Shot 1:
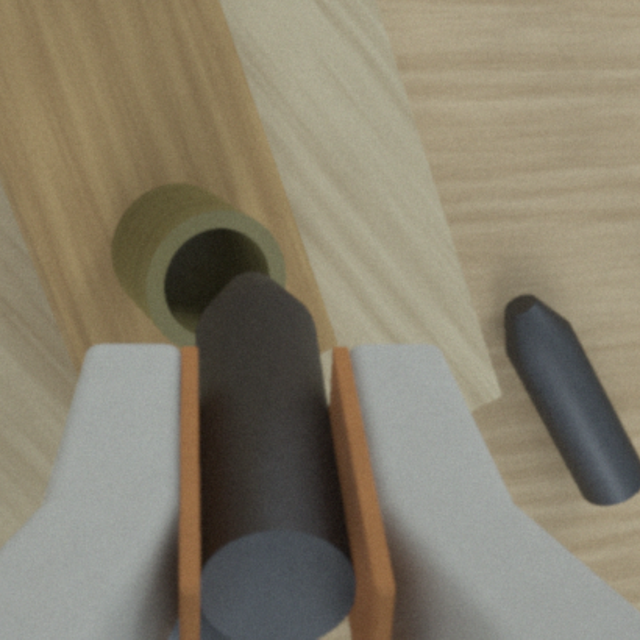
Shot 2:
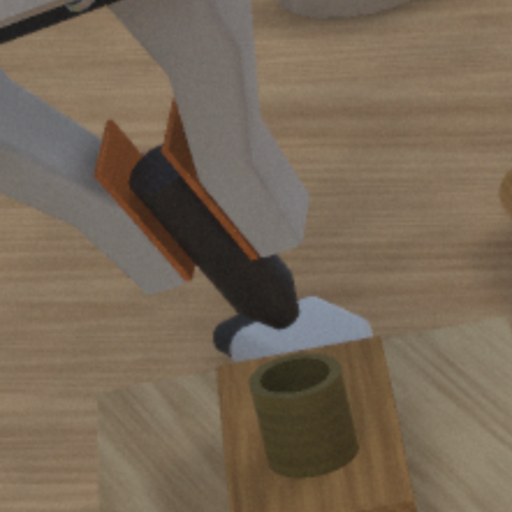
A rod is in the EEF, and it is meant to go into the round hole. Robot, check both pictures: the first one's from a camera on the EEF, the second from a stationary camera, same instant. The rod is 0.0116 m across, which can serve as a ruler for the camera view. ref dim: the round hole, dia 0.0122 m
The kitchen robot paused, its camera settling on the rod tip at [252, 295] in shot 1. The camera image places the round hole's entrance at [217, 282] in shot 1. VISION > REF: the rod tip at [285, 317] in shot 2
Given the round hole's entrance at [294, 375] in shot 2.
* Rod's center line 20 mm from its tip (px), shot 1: [263, 428]
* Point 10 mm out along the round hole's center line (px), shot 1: [248, 308]
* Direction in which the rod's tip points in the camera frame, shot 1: [0.00, -0.41, 0.91]
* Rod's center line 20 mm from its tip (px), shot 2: [220, 240]
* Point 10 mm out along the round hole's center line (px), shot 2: [283, 324]
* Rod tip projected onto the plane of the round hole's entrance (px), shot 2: [298, 371]
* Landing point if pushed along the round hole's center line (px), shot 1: [219, 269]

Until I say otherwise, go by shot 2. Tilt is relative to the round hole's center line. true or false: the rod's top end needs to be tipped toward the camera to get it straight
false

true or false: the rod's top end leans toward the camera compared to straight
true

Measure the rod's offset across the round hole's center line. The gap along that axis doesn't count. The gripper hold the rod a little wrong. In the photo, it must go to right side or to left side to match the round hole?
Left side

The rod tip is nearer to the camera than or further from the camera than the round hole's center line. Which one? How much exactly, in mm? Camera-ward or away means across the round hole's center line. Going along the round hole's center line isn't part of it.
Further, 1.3 mm

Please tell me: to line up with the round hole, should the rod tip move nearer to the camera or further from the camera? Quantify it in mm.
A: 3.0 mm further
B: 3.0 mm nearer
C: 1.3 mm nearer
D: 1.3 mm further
C

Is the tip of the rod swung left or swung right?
It's swung right.

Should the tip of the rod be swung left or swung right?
It should be swung left.

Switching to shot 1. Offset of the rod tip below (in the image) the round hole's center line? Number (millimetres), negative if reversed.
-1.5

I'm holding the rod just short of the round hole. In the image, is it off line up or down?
up
